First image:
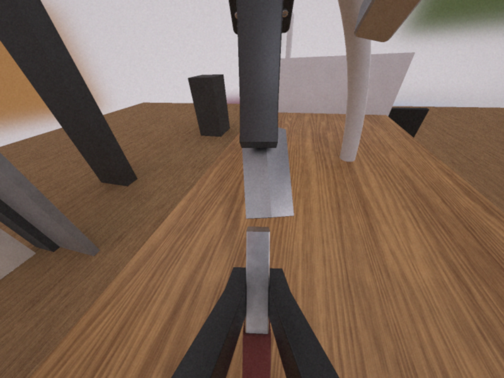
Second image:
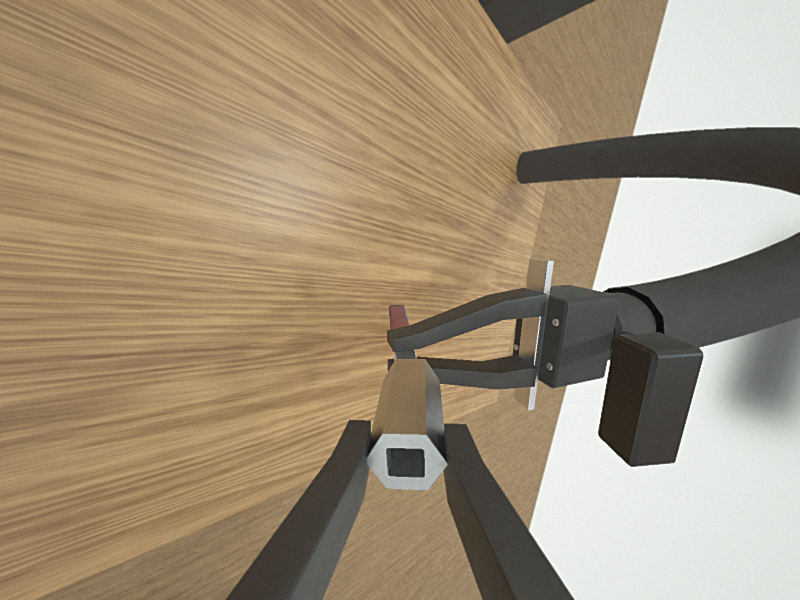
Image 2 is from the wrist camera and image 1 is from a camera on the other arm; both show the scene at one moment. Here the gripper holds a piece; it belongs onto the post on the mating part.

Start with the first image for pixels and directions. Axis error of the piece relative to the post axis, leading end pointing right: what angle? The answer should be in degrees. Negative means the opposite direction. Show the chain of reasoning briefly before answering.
Leading end at [268, 217]
30 mm back along its center line: [264, 165]
If it were straight, that would be at [269, 163]
The difference has a component of 4.3 px left
At about 1.75 px/mm, that's 4.3 / 1.75 = 2.5 mm
Its rear end leans asin(2.5 / 30) = 5° that way, so its leading end points right
Answer: 5
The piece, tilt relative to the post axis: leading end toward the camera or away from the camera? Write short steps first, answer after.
If it were straight, the piece would be seen about 81° from end-on
It's seen about 89° from end-on
Its rear end leans 89 - 81 = 8° away from the camera, so its leading end points toward the camera
Answer: Toward
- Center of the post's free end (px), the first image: [258, 229]
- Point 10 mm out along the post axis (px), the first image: [258, 211]
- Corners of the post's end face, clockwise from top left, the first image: [247, 226], [268, 226], [270, 232], [246, 231]
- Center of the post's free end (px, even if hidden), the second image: [408, 383]
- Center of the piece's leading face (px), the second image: [411, 379]
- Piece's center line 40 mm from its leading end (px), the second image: [407, 443]
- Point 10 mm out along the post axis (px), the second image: [410, 393]
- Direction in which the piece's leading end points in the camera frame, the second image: [0.08, -0.32, 0.94]
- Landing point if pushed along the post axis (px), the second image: [410, 373]
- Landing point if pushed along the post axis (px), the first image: [268, 229]
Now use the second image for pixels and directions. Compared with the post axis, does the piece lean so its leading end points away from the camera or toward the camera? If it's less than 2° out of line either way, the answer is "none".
Toward
